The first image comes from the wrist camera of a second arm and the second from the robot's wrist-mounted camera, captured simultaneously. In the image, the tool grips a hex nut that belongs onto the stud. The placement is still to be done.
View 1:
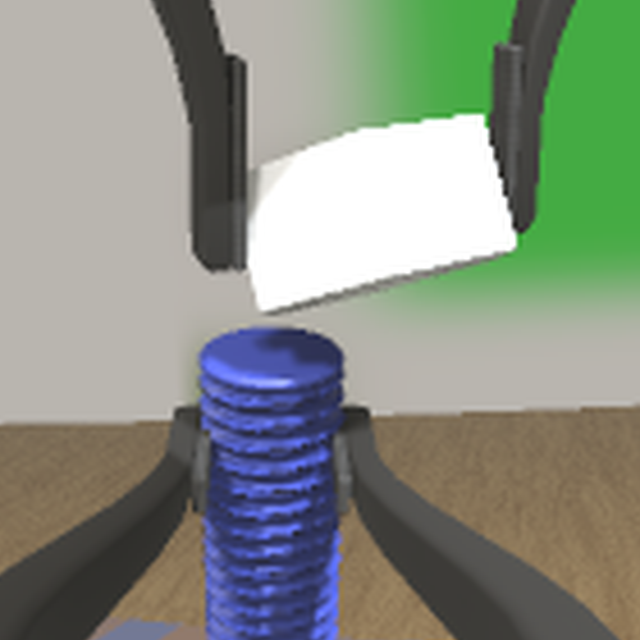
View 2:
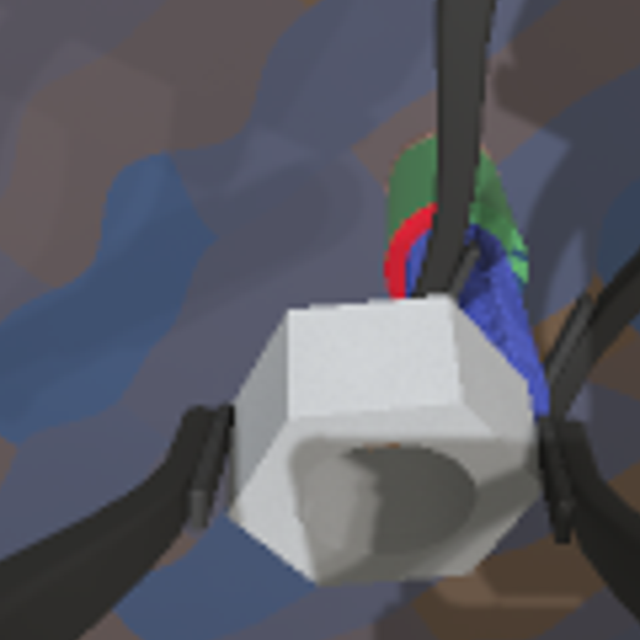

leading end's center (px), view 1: [387, 284]
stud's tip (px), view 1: [271, 351]
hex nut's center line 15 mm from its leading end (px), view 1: [358, 172]
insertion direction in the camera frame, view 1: [0.00, 0.93, 0.37]
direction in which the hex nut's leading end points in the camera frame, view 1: [0.25, 0.97, -0.02]
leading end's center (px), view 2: [378, 394]
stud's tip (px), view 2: [478, 417]
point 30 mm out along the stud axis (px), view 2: [492, 518]
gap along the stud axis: 9.6 mm
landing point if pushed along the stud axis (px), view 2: [379, 368]
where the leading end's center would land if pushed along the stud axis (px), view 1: [384, 354]
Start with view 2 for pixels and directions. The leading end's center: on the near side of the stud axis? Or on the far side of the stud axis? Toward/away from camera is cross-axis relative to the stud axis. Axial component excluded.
near side
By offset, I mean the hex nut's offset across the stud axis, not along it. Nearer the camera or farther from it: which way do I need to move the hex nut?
Farther from it.
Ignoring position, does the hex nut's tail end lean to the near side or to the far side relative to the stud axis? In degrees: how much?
far side, 26.6°
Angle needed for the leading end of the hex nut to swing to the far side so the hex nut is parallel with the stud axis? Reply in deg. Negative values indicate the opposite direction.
26.6
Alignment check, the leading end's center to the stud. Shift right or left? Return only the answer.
right
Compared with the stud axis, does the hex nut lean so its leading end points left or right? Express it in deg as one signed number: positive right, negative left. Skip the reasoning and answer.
-2.3
